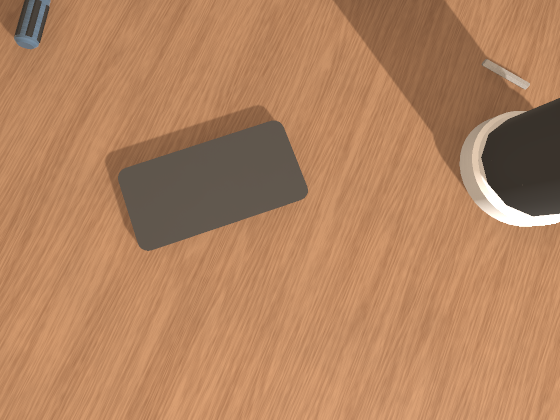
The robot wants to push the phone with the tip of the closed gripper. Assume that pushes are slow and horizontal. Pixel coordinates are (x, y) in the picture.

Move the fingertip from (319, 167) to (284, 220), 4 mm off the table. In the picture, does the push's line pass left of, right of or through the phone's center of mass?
Right of it

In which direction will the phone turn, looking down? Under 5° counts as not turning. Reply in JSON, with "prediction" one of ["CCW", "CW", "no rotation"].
{"prediction": "CW"}
